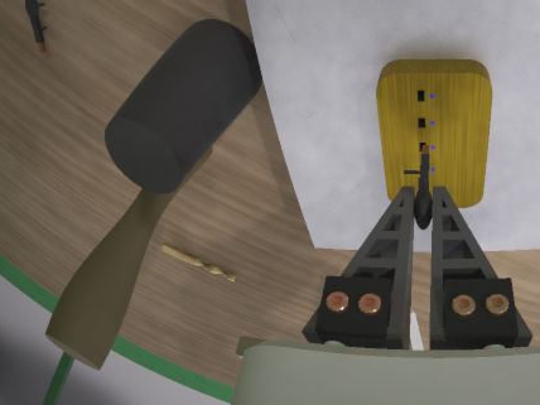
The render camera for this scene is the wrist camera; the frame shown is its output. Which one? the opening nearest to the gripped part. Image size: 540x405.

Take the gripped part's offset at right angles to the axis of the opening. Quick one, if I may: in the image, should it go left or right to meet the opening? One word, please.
left

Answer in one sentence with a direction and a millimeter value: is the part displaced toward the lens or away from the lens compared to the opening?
It is displaced 3 mm toward the lens.

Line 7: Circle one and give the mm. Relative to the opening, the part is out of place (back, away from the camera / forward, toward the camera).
Forward, toward the camera, 3 mm

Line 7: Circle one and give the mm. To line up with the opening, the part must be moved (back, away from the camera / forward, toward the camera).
Back, away from the camera, 3 mm
